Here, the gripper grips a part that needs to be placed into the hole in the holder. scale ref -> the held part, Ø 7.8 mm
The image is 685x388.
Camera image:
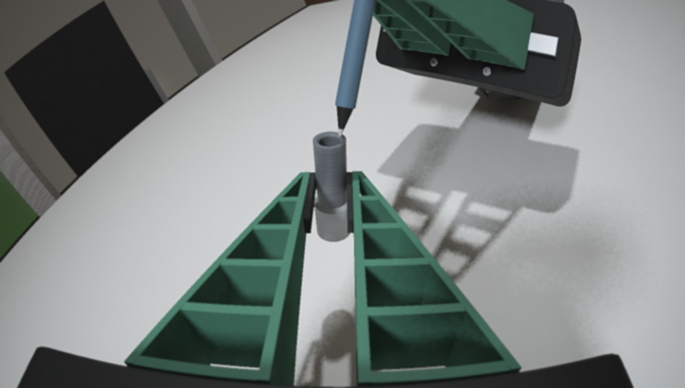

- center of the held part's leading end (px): [339, 136]
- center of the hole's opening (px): [329, 139]
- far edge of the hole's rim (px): [329, 134]
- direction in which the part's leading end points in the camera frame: [-0.18, 0.94, 0.28]
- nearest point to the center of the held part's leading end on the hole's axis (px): [329, 135]
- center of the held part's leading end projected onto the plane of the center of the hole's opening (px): [339, 140]

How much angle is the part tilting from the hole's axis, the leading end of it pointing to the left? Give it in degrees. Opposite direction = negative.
+12

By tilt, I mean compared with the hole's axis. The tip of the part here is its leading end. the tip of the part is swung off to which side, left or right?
left

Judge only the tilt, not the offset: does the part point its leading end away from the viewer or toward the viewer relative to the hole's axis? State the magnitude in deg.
toward, 22°

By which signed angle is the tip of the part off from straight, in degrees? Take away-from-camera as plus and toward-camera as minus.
-22°

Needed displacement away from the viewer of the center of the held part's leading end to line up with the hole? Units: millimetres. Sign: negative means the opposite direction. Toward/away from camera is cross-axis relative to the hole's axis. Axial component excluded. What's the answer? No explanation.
+0.8

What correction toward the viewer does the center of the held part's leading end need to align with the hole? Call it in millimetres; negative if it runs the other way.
-0.8
